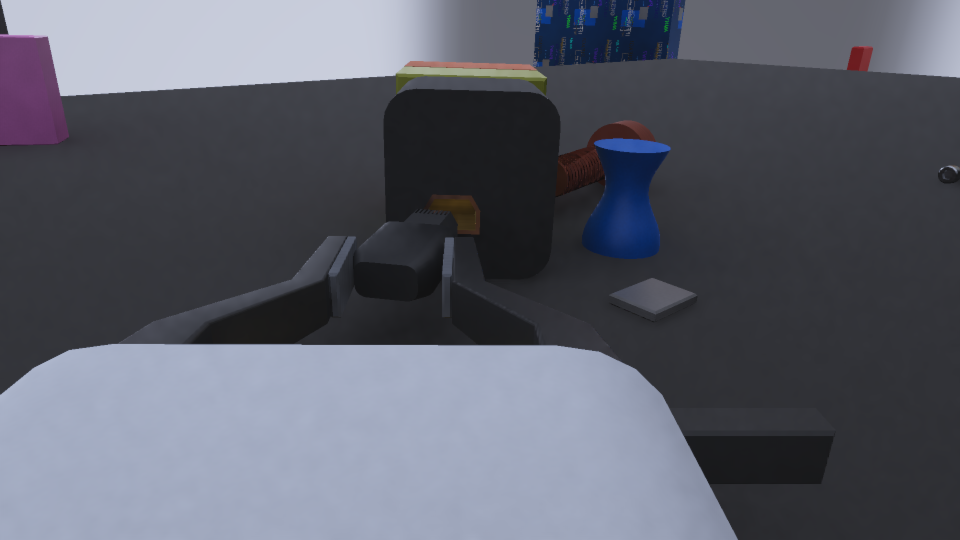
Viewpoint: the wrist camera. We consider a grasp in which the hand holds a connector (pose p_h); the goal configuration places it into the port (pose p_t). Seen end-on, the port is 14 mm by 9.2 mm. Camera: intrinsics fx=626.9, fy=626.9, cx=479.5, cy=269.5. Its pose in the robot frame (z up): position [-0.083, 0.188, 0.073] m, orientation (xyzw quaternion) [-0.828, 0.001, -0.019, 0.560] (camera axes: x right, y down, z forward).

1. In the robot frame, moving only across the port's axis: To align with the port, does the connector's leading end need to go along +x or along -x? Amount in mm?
+x, 5 mm
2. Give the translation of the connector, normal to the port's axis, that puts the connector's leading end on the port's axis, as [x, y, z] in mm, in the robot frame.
[4.7, 0.0, 1.0]
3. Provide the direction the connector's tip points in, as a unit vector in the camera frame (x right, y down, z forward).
[0.19, -0.37, 0.91]
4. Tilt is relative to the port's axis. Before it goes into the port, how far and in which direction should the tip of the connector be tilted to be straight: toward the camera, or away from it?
2° away from the camera
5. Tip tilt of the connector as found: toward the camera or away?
As found, the tip is tilted 2° toward the camera.
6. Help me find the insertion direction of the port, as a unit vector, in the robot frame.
[0.00, 1.00, 0.00]
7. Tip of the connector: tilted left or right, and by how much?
Right by 12°
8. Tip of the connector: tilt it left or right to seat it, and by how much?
Left by 12°
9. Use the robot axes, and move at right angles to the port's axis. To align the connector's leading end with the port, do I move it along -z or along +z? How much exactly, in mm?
+z, 1 mm
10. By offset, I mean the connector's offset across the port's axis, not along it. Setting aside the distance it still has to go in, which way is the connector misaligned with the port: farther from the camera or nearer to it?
Farther
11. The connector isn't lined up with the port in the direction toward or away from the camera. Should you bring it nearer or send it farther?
Nearer
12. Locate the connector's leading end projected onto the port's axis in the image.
(451, 221)
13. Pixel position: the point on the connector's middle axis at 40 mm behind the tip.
(387, 279)
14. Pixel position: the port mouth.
(451, 214)
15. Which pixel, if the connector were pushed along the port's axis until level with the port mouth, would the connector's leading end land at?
(435, 217)
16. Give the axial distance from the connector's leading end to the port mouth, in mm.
7 mm
